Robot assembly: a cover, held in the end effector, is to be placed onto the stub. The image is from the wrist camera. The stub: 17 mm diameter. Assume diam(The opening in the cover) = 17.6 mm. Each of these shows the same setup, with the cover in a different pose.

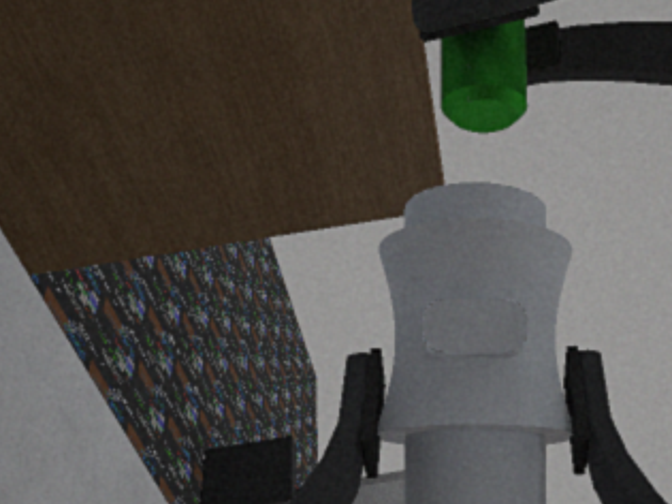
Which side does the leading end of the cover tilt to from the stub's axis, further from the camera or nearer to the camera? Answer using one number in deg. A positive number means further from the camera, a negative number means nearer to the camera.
-1
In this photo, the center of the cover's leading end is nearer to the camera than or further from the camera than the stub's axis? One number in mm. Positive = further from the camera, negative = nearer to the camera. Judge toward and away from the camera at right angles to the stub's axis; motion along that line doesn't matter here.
-0.4
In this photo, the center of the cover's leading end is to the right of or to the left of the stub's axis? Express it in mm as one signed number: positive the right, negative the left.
-2.0

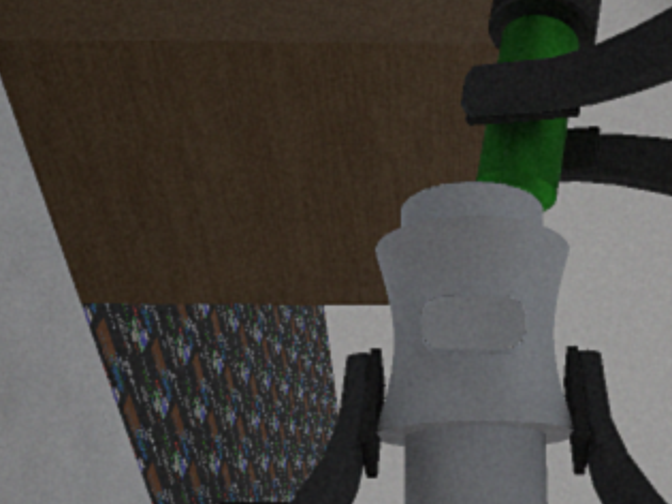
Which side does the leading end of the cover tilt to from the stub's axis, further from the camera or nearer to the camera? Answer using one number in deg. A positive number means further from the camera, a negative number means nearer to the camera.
-6
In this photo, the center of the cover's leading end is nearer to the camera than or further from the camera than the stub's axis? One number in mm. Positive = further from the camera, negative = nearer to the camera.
-8.6
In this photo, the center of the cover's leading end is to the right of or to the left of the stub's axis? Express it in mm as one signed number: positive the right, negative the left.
-7.9

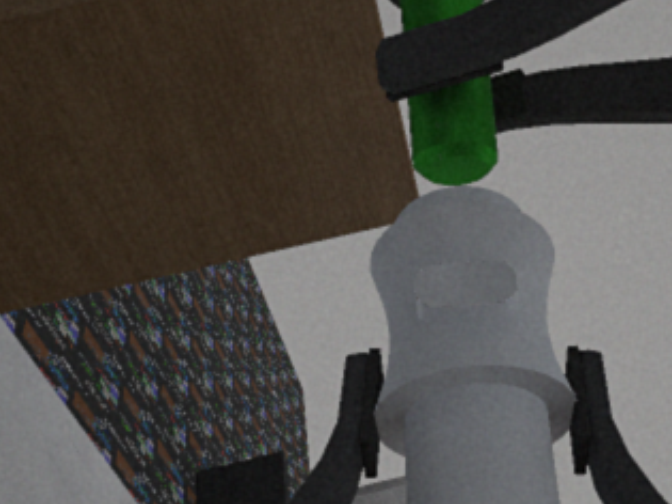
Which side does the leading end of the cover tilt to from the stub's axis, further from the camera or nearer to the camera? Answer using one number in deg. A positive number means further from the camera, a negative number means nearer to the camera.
19
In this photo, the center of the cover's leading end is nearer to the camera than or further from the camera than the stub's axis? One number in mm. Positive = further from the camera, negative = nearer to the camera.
7.0
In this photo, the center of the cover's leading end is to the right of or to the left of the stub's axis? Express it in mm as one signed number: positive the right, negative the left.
-0.3

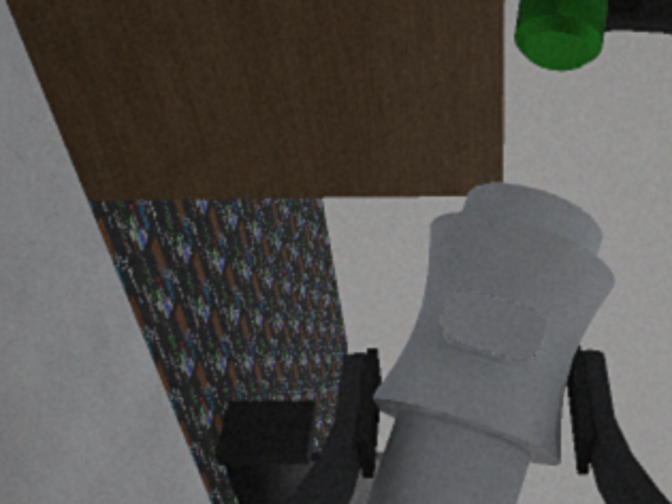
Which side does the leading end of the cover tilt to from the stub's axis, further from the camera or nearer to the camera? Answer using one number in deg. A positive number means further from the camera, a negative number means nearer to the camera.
0
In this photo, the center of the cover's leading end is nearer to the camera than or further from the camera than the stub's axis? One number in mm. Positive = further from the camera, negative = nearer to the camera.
6.8

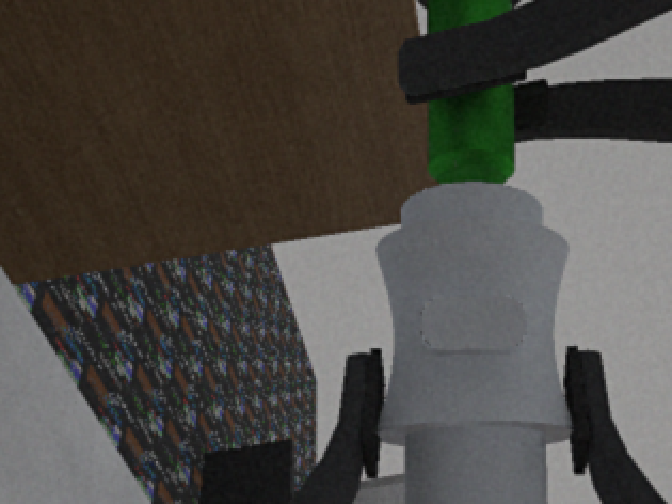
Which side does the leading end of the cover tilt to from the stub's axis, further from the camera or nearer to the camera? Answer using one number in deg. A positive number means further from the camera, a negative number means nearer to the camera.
0
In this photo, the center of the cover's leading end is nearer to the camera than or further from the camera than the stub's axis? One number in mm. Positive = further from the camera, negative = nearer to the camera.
0.0
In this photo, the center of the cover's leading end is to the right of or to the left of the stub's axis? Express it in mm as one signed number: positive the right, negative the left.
0.0

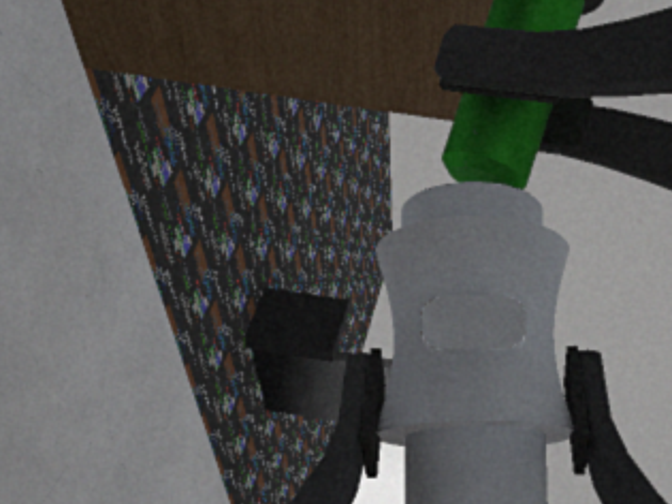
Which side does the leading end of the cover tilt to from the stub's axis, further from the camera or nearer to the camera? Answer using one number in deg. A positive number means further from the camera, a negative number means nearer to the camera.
8
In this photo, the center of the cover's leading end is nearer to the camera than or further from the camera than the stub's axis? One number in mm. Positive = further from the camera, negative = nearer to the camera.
2.4

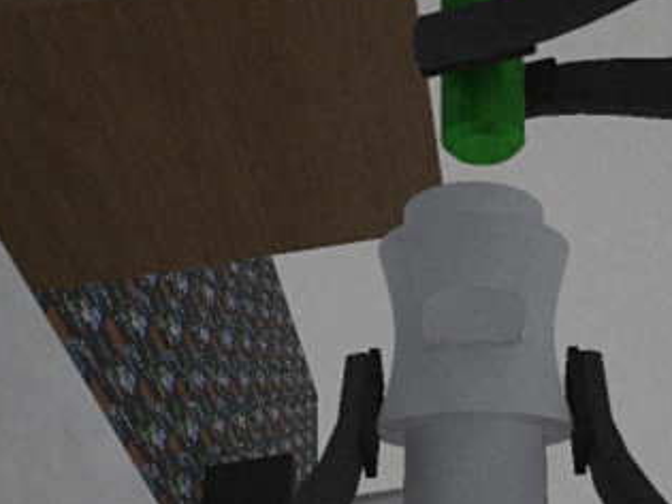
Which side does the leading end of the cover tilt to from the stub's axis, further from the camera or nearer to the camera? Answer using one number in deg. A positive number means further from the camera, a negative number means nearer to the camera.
2
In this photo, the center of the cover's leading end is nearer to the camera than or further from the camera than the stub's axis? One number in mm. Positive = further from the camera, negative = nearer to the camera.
-3.3
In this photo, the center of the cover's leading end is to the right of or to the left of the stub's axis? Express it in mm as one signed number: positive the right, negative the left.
-2.1
